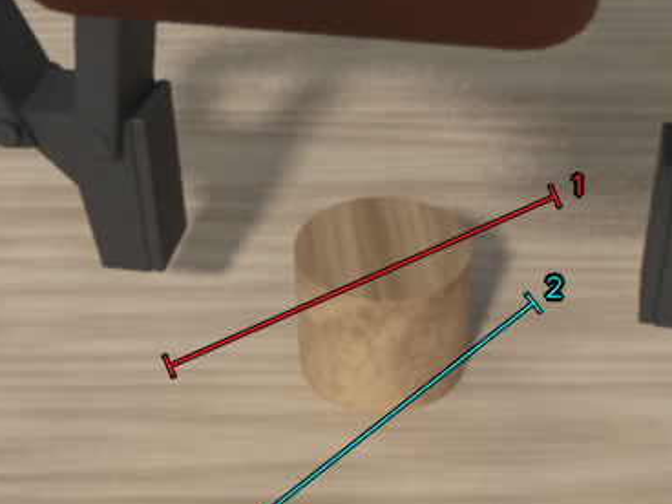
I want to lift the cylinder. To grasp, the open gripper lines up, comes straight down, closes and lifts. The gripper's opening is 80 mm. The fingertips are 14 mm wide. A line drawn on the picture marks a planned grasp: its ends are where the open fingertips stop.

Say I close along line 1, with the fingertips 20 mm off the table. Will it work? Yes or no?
Yes
